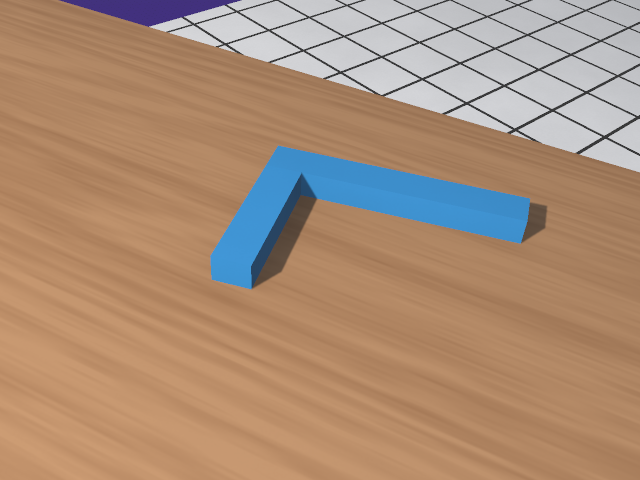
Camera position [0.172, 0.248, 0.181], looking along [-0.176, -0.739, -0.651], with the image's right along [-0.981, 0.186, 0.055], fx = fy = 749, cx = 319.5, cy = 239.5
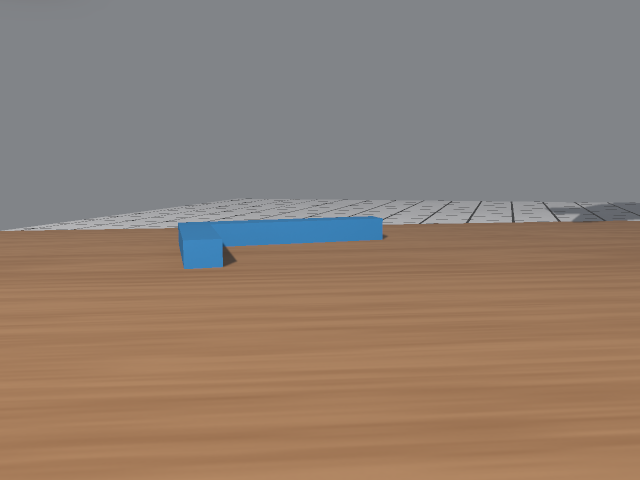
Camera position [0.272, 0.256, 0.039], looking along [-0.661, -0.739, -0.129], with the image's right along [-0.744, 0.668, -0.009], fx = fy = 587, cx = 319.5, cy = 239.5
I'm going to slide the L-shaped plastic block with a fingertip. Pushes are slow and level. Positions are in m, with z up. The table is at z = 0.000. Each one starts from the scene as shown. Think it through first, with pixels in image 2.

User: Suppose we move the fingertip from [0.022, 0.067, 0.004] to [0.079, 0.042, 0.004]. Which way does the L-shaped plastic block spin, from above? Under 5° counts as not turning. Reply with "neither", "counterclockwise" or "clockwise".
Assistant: Center of mass: [255, 235]
Path: [433, 229] to [321, 234]
The line of the push goes through the center of mass.
That leaves almost no lever to turn it.
Answer: neither

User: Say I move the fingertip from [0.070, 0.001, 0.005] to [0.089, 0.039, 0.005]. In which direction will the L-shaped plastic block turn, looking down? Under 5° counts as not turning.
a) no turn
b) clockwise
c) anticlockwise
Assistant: Center of mass: [255, 235]
Path: [284, 225] to [302, 233]
Looking along the push, its line passes 0.023 m left of the center of mass.
Pushing on the left turns it clockwise.
Answer: b
